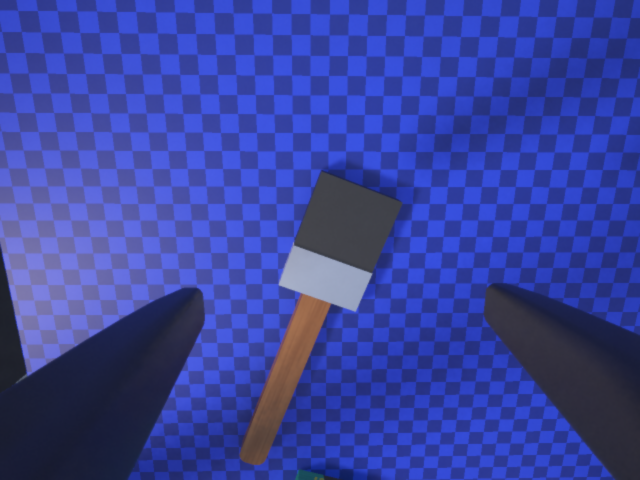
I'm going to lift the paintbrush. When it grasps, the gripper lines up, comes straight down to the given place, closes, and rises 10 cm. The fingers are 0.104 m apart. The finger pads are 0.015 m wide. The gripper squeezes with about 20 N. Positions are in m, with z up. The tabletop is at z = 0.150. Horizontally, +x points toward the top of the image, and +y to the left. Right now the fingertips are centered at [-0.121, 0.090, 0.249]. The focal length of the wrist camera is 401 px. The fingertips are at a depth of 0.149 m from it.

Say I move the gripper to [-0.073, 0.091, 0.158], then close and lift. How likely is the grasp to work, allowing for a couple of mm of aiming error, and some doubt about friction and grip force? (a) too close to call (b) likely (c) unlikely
c

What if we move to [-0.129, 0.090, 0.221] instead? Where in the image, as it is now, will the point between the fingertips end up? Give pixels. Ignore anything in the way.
[339, 295]

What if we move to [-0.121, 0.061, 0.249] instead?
[422, 303]
